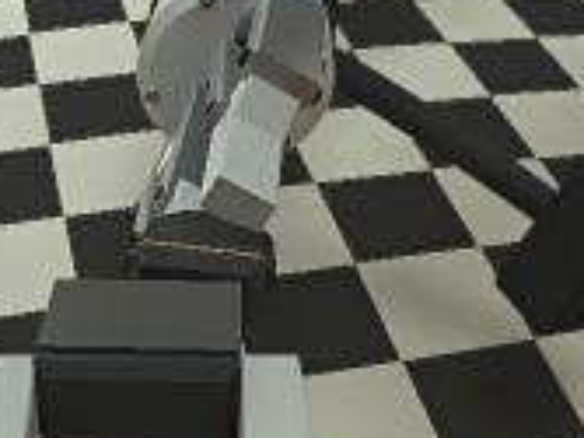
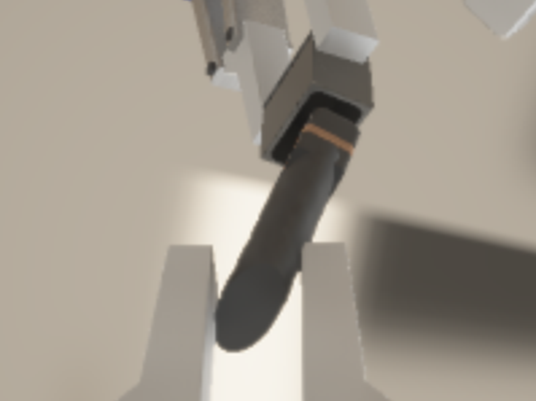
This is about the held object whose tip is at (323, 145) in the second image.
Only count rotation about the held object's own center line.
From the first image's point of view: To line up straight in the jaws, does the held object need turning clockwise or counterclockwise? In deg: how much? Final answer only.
clockwise, 24°
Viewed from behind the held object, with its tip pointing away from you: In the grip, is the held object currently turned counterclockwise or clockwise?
clockwise
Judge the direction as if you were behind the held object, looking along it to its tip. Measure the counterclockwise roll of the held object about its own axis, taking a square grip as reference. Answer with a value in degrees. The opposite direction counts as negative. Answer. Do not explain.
-24
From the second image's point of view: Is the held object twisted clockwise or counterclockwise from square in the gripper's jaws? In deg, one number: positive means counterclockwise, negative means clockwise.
-24
